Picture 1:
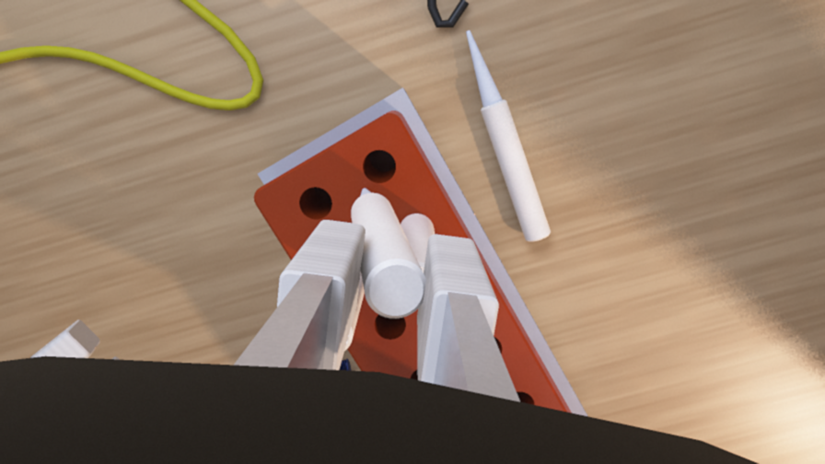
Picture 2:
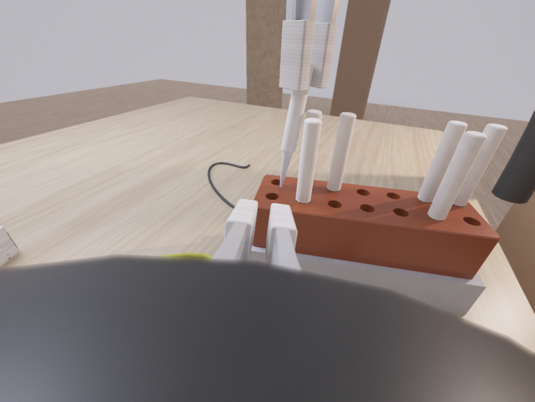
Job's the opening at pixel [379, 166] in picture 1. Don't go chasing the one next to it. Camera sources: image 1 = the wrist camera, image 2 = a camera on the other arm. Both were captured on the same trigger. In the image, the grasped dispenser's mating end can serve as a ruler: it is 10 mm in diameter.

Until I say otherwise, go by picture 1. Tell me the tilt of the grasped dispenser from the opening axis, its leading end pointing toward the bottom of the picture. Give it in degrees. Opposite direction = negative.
-3
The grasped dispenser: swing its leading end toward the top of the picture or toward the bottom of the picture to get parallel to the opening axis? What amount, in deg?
3° down
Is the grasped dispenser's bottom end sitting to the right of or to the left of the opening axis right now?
Left
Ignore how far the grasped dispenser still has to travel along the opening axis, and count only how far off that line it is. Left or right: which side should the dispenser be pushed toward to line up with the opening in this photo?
right
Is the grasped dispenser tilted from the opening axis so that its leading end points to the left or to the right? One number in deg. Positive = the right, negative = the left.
-8
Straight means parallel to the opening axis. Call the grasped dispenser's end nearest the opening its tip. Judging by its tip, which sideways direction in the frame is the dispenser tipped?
Left
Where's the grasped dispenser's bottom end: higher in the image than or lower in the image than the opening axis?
Lower
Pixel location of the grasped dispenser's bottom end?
[364, 190]
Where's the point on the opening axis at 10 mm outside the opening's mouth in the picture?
[377, 169]
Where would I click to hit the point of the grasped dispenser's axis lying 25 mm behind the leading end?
[369, 205]
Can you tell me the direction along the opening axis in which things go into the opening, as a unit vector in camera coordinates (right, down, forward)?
[0.02, -0.21, 0.98]
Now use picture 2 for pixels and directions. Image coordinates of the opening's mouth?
[276, 182]
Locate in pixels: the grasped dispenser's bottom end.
[280, 186]
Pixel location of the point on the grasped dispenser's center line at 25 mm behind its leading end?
[285, 162]
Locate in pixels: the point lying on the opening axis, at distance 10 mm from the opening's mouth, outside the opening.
[277, 173]
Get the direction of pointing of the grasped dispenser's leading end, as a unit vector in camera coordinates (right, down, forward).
[-0.16, 0.87, 0.47]
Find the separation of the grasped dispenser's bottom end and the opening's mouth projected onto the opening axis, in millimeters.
0.3
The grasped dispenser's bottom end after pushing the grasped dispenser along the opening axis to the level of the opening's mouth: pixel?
[280, 187]
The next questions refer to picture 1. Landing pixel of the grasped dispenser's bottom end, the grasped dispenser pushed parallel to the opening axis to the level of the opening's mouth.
[364, 190]
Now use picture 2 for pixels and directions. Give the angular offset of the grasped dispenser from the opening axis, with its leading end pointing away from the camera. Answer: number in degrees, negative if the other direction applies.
-5
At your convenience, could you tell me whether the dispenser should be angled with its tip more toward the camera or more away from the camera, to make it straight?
Away
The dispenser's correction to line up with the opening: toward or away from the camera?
Away
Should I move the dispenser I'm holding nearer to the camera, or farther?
I should move it farther.
